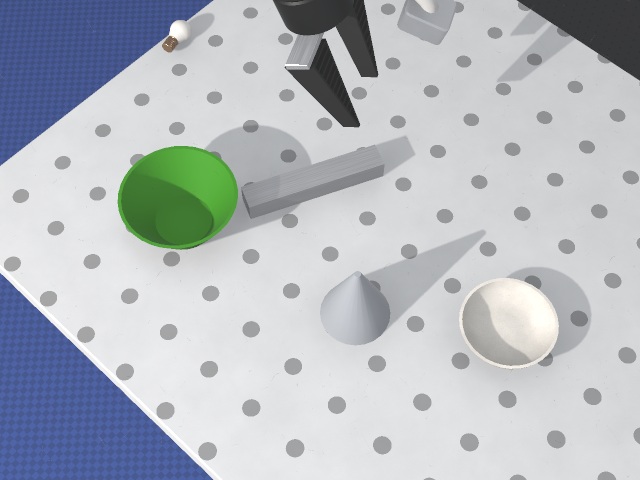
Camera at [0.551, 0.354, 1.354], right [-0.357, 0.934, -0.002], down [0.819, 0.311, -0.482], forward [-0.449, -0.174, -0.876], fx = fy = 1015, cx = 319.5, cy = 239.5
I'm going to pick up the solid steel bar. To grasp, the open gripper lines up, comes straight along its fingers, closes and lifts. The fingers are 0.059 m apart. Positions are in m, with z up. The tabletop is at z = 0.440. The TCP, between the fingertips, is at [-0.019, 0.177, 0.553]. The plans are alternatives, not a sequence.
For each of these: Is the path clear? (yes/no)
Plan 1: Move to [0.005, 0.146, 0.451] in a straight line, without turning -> no
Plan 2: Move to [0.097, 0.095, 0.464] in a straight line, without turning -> no
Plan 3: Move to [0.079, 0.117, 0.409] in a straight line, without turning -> no
